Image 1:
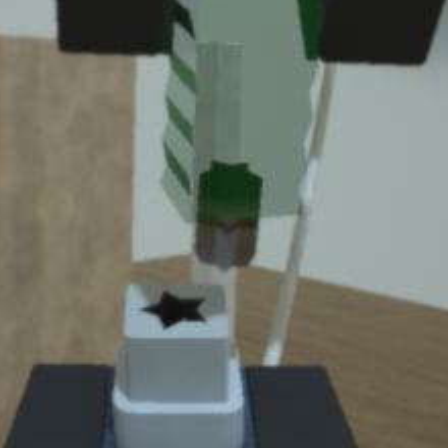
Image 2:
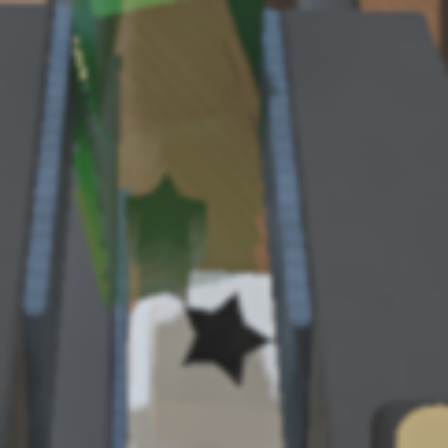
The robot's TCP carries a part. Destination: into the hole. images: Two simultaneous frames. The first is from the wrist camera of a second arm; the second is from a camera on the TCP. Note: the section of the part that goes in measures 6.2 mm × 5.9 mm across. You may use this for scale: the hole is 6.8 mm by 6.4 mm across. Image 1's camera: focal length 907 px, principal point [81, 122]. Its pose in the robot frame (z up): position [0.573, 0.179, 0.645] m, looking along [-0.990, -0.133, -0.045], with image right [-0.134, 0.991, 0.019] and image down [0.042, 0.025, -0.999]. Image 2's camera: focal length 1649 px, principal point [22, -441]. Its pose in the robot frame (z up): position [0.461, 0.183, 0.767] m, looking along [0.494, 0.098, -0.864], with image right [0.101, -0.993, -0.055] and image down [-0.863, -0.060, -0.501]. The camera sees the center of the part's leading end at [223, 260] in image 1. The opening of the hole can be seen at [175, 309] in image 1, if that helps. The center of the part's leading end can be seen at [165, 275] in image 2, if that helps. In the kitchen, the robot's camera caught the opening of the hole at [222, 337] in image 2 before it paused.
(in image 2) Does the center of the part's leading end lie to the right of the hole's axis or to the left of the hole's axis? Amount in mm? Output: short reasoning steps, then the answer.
Leading end at [165, 275], hole at [222, 337]
Gap along the axis ≈ 6.9 mm
Pushed straight in, it lands at [159, 314]
Its miss has a component of 66.5 px to the left
Scale that way ≈ 12.61 px/mm
Offset = 66.5 / 12.61 = 5.3 mm
Answer: Left, 5.3 mm
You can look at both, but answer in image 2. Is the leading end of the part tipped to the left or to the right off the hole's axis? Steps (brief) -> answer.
Leading end at [165, 275]
30 mm back along its center line: [165, 66]
If it were straight, that would be at [195, 68]
The difference has a component of 30.3 px to the left
At about 15.23 px/mm, that's 30.3 / 15.23 = 2.0 mm
Its rear end leans asin(2.0 / 30) = 4° that way, so its leading end points to the right
Answer: Right
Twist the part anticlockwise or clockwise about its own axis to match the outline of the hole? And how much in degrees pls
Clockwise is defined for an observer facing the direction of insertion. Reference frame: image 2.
Clockwise, 16°
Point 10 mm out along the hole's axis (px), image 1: [174, 227]
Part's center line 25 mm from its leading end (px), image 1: [242, 28]
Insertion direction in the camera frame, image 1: [0.05, 0.93, 0.35]
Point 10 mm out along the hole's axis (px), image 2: [234, 280]
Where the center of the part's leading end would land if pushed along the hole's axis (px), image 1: [223, 317]
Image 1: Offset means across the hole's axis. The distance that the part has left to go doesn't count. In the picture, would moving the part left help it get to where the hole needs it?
Yes
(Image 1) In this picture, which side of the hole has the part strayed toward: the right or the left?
It has strayed toward the right.
